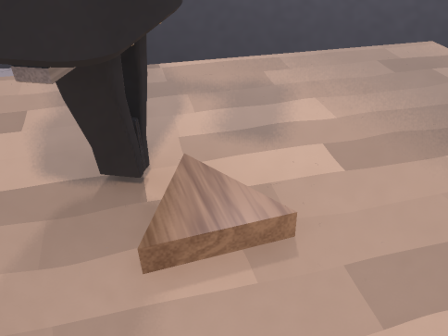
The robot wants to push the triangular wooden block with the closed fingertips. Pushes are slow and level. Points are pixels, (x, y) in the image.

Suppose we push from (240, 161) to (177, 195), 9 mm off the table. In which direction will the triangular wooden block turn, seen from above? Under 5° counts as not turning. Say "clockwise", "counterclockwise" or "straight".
counterclockwise
